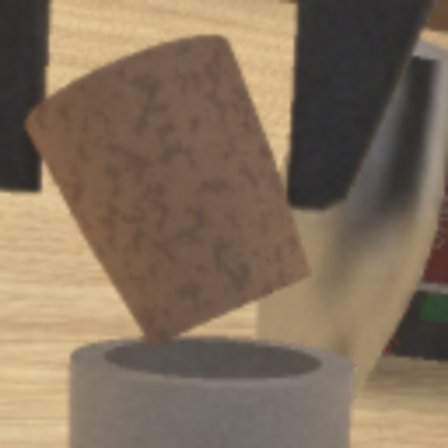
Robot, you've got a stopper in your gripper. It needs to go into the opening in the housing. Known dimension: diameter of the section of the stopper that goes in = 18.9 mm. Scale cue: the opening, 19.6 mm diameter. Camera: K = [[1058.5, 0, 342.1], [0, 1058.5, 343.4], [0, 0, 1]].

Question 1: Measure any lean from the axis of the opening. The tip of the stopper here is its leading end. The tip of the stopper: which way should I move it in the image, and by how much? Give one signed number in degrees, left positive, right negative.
27°

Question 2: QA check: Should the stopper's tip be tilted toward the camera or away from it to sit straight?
The tip should be tilted 8° away from the camera.

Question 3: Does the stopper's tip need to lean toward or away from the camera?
It needs to lean away from the camera.

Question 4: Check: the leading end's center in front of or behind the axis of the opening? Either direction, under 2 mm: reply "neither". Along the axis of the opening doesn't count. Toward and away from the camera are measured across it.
behind

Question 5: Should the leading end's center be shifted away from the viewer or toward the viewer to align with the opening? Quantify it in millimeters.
3.3 mm toward

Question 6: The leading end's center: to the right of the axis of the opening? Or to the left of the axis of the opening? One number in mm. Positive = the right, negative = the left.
1.4

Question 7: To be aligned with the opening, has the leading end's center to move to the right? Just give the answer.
no
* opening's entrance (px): (214, 358)
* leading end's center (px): (231, 310)
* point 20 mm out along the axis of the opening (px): (223, 133)
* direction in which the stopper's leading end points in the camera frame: [0.41, 0.91, 0.06]
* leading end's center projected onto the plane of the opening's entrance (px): (230, 352)
